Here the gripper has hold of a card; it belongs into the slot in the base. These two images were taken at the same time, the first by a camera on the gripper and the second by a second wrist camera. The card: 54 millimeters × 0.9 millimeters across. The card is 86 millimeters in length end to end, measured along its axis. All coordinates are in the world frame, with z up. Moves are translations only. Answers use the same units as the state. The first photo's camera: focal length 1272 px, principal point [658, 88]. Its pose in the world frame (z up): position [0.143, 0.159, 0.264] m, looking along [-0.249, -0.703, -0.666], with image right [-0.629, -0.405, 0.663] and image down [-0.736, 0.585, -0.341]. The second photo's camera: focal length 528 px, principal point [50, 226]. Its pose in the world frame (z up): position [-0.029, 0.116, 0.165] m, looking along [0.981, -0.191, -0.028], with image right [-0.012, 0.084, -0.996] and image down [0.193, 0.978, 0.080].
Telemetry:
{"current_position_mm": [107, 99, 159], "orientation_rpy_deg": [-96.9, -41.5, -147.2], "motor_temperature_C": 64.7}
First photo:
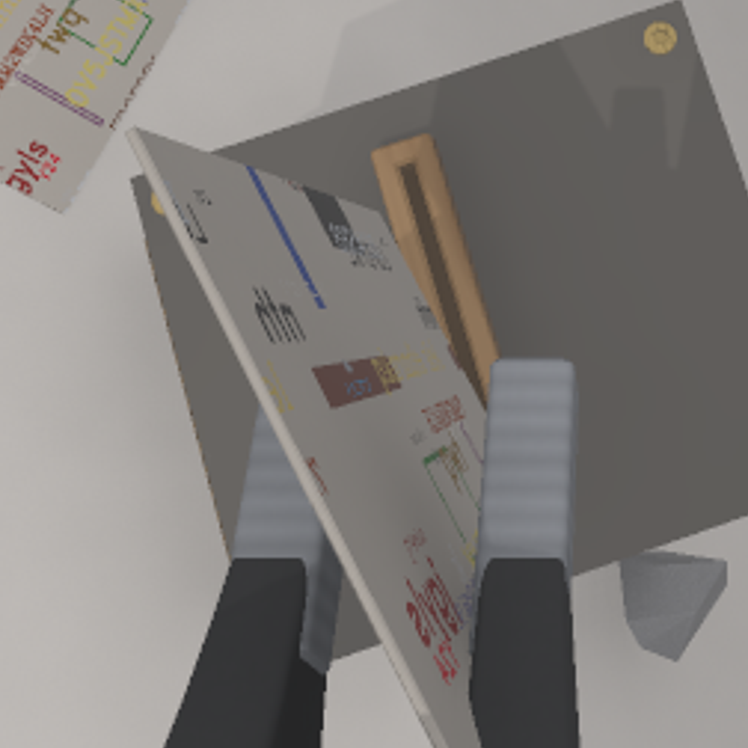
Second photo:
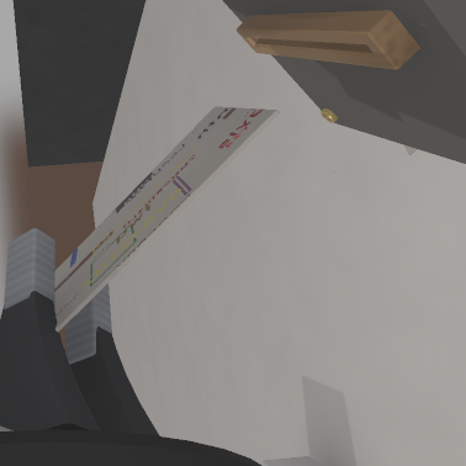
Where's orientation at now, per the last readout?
[-96.9, -41.5, -147.2]

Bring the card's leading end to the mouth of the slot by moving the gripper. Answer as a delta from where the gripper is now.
[0, -15, -16]
